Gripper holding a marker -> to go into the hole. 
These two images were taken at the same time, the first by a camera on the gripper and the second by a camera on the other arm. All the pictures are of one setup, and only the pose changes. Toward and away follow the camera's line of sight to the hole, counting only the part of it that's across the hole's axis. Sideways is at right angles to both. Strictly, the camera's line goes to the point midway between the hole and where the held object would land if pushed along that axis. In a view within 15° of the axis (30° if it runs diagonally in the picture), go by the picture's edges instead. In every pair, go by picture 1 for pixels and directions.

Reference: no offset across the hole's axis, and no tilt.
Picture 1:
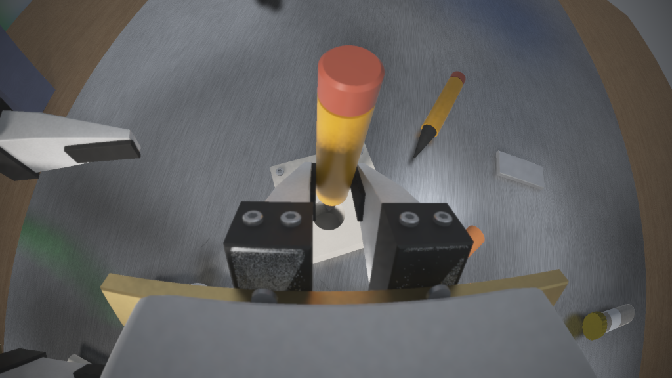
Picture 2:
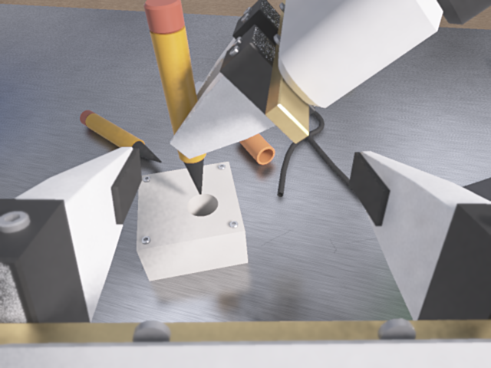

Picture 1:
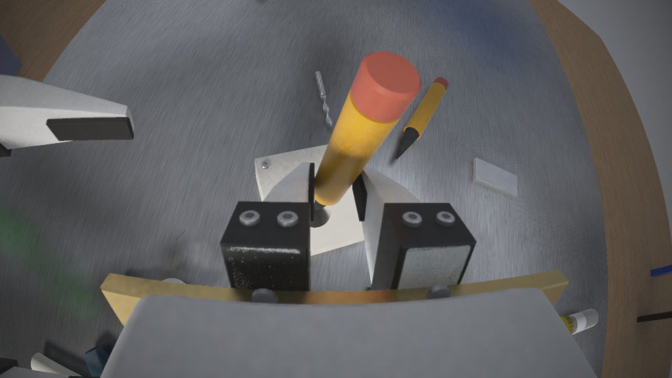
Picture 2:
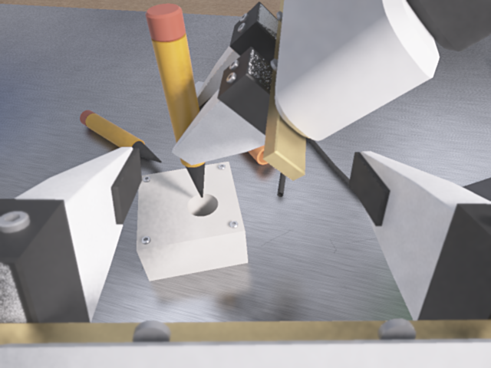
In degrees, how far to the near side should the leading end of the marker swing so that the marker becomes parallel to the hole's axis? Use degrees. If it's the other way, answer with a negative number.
0
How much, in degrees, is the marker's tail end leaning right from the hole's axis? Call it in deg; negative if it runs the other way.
0
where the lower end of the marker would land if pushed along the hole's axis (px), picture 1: (315, 211)
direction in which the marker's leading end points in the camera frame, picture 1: [-0.20, 0.34, 0.92]

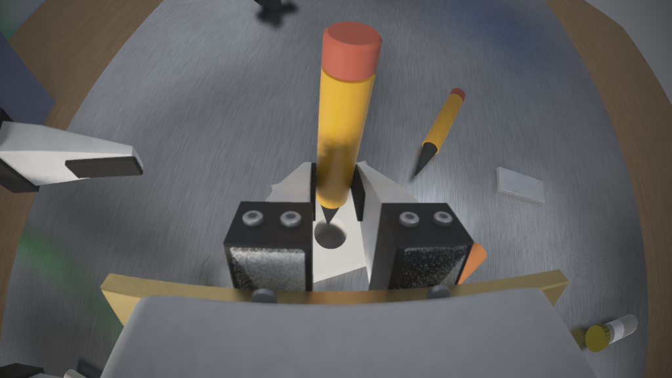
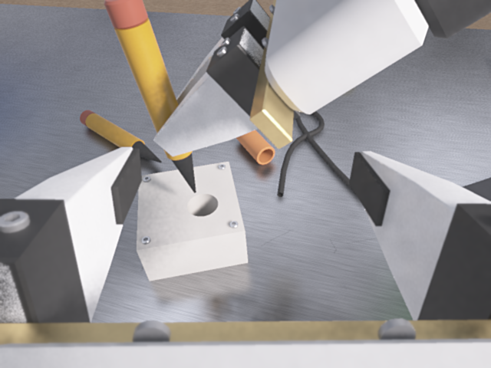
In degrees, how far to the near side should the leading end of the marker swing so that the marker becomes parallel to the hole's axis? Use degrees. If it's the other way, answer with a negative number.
-7
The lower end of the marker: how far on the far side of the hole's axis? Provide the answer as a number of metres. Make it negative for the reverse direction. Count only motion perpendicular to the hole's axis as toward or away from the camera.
0.0020
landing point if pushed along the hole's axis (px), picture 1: (327, 229)
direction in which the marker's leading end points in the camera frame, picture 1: [-0.07, 0.52, 0.85]

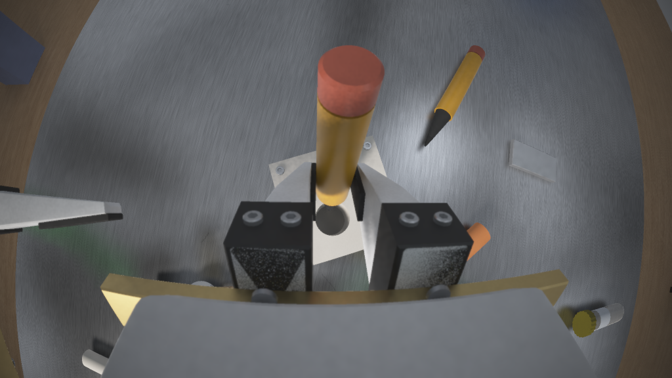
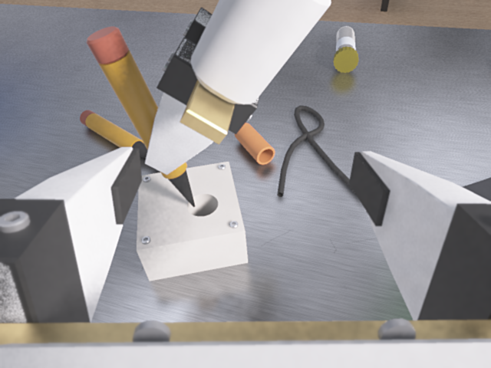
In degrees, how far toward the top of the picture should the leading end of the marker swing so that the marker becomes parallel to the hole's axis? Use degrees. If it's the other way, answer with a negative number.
13
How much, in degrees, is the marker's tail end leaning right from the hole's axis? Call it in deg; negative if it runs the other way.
0
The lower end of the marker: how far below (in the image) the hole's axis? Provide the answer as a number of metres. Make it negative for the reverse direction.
-0.0049
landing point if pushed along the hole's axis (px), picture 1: (329, 209)
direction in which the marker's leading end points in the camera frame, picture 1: [-0.05, 0.35, 0.93]

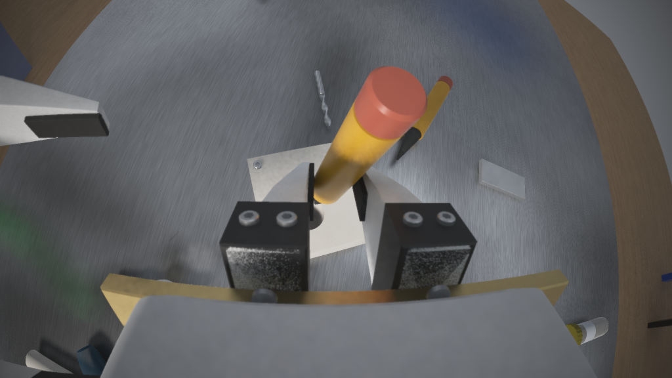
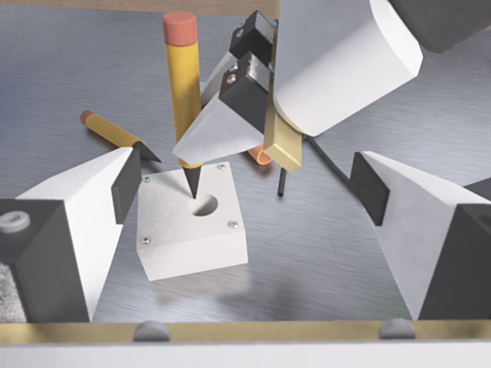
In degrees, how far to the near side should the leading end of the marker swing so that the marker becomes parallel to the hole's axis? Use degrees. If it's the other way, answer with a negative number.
3
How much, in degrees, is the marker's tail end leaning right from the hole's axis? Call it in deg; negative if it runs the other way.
4
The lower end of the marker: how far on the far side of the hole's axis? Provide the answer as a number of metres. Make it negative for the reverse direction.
0.0070
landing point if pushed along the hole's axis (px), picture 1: (315, 203)
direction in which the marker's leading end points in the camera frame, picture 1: [-0.22, 0.27, 0.94]

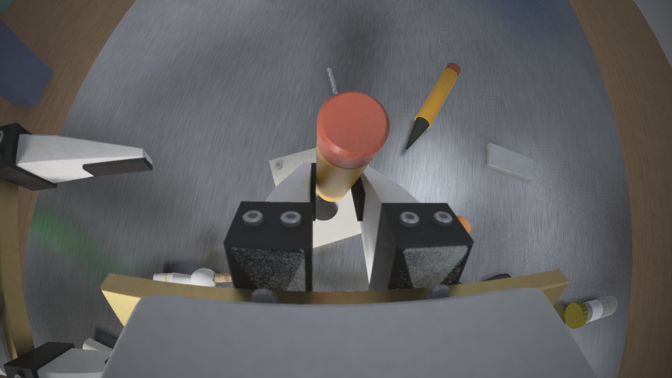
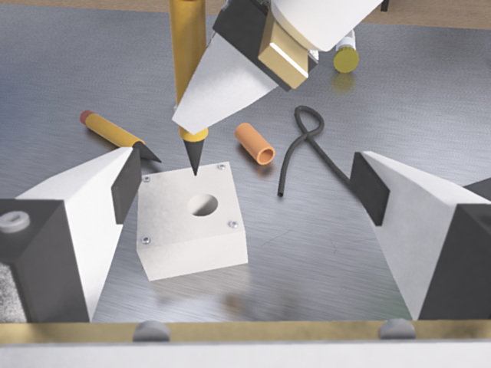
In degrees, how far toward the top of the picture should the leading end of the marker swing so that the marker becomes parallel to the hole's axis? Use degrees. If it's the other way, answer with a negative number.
-7
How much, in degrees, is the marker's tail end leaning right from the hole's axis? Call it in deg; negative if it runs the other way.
0
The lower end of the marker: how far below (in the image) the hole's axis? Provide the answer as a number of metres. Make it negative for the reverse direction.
-0.0017
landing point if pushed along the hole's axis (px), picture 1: (327, 203)
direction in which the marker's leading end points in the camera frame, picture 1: [-0.06, 0.15, 0.99]
